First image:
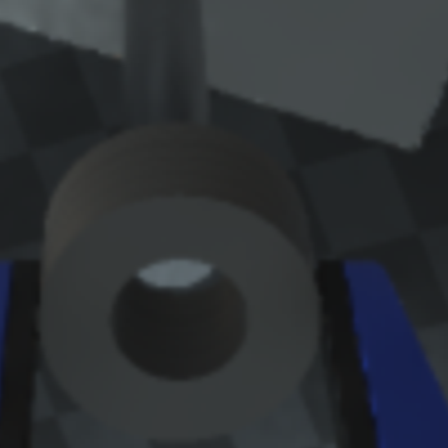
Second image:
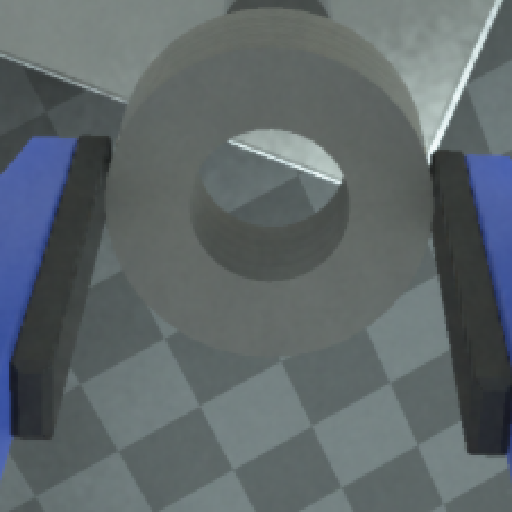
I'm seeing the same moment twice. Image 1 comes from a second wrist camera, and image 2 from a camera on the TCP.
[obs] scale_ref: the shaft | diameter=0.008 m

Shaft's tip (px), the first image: (172, 245)
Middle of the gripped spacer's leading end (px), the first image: (176, 238)
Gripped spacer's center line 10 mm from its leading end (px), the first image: (179, 318)
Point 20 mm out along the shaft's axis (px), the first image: (178, 408)
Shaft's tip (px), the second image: (276, 39)
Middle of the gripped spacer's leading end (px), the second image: (271, 156)
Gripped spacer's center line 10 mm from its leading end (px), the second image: (269, 205)
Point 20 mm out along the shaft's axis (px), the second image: (273, 123)
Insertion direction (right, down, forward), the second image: [-0.01, -0.37, 0.93]
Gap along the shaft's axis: 8.0 mm
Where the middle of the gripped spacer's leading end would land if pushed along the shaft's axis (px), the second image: (272, 121)
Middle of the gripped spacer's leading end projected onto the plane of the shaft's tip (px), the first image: (173, 181)

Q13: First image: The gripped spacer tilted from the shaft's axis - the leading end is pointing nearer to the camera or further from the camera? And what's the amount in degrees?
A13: 0.0°

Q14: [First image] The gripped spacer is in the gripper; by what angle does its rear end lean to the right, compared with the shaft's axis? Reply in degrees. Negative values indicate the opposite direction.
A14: 0.0

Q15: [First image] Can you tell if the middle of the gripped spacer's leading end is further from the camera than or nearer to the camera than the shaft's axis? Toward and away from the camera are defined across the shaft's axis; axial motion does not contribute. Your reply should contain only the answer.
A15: Nearer

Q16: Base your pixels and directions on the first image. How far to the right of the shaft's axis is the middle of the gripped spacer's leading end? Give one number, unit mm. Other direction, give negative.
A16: 0.3
